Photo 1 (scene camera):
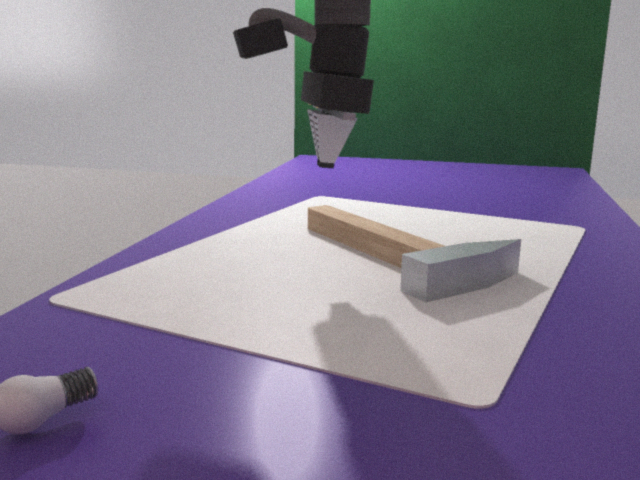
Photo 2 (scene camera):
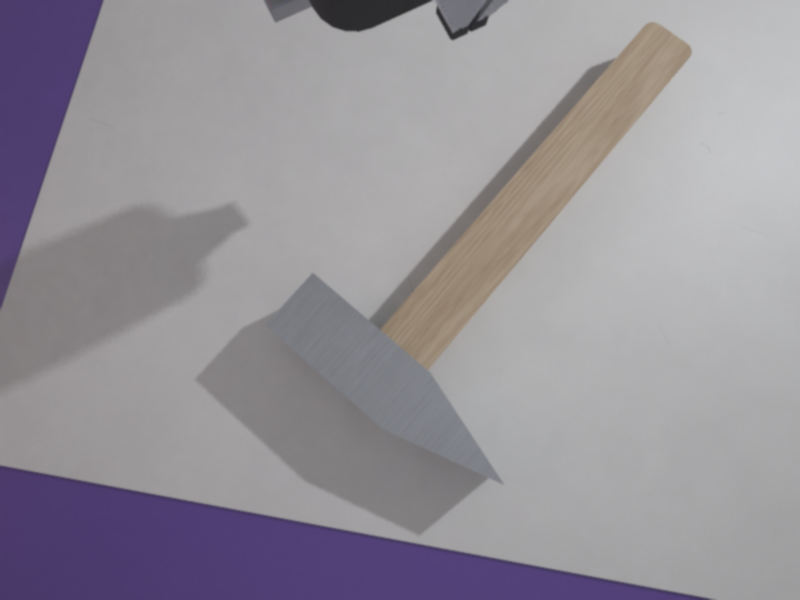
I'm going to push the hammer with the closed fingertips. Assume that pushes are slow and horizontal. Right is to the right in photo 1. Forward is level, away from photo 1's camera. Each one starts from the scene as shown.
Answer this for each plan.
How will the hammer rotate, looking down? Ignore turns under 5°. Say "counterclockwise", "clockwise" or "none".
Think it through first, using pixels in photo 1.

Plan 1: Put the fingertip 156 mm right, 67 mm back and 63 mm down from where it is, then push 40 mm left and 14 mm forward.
Center of mass: [448, 264]
Path: [520, 261] to [465, 255]
Looking along the push, its line passes 9 mm right of the center of mass.
Pushing on the right turns it counterclockwise.
Answer: counterclockwise

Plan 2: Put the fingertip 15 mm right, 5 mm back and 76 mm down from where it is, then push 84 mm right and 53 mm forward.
Center of mass: [448, 264]
Path: [340, 253] to [425, 238]
Looking along the push, its line passes 91 mm left of the center of mass.
Pushing on the left turns it clockwise.
Answer: clockwise
